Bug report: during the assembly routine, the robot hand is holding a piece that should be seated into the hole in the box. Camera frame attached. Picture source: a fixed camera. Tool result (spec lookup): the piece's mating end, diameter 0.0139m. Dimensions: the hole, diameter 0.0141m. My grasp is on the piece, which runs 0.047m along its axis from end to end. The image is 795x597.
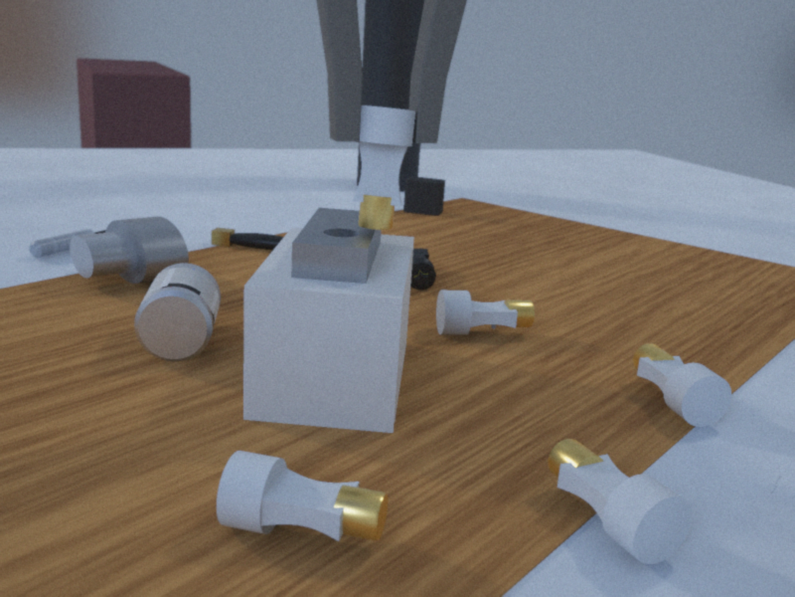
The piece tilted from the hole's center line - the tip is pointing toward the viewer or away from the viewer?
Toward
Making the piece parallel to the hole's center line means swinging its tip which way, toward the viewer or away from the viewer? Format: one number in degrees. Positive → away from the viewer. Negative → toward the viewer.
5.8
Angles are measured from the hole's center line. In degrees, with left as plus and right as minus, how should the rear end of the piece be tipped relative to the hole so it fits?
+2.4°
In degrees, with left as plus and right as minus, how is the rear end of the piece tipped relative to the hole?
-2.4°
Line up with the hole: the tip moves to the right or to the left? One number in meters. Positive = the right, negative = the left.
-0.0134
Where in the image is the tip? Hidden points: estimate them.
(375, 227)
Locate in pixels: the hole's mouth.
(341, 232)
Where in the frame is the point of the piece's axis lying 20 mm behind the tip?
(380, 177)
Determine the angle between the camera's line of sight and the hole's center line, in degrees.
76.3
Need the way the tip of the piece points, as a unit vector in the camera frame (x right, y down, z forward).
[-0.10, 0.97, 0.22]
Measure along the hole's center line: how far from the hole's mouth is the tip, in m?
0.0019 m
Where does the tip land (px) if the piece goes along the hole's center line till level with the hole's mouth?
(374, 232)
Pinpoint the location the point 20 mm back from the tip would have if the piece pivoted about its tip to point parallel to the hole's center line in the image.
(378, 177)
